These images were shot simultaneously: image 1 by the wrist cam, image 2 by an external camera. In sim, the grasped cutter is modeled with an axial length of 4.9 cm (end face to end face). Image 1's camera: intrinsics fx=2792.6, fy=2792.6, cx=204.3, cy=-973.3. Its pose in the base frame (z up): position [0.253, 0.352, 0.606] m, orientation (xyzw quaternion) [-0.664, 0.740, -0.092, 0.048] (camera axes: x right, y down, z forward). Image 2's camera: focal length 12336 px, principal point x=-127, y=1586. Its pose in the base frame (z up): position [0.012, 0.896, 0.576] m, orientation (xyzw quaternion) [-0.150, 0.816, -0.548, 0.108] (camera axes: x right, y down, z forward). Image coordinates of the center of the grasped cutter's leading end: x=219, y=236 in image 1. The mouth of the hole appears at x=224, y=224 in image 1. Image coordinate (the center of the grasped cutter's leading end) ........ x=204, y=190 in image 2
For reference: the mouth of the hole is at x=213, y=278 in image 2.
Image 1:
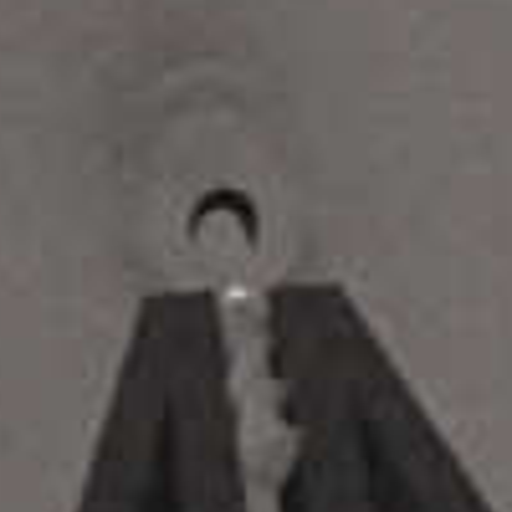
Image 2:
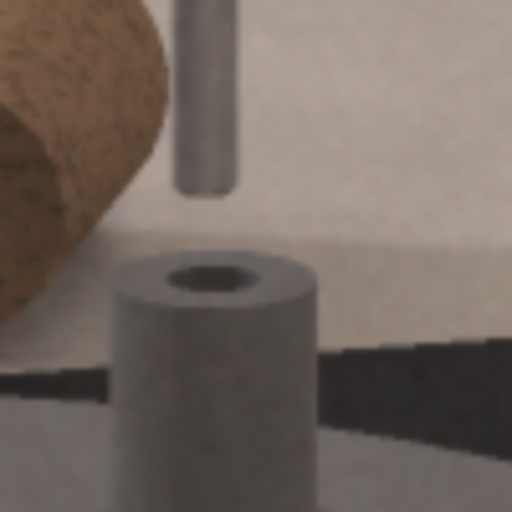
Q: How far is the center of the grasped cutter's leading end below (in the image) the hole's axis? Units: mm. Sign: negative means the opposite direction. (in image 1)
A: -0.2

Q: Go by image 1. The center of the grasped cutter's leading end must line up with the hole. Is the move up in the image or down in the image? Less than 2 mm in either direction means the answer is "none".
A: none

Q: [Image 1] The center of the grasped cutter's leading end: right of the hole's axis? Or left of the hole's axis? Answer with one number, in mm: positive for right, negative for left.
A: -0.6
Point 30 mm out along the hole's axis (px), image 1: x=255, y=340
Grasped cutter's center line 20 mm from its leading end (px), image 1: x=238, y=312
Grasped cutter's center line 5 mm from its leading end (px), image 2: x=204, y=91
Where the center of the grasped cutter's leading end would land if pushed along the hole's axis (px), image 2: x=204, y=281
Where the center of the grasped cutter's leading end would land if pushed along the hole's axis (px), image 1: x=215, y=220
